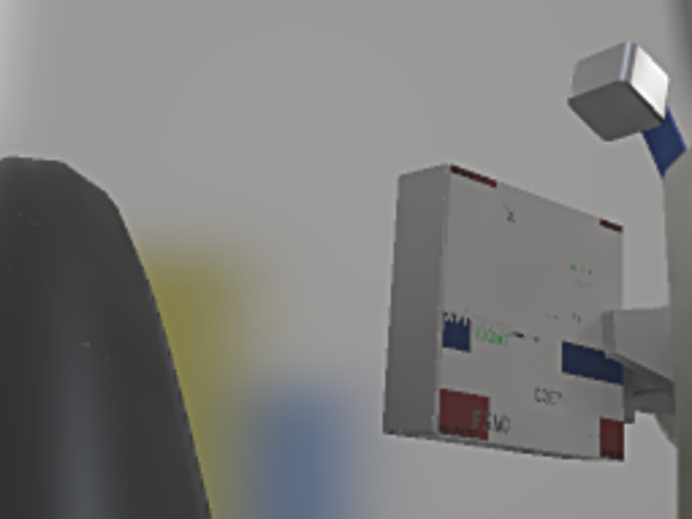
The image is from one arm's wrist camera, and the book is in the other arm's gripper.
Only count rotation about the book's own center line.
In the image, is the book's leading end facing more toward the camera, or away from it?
toward
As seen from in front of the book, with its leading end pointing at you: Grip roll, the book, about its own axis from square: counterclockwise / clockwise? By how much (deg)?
clockwise, 5 degrees
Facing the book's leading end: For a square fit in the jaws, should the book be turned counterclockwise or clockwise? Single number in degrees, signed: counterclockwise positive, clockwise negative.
5
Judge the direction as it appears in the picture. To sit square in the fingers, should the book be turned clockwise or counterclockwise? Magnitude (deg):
counterclockwise, 5 degrees
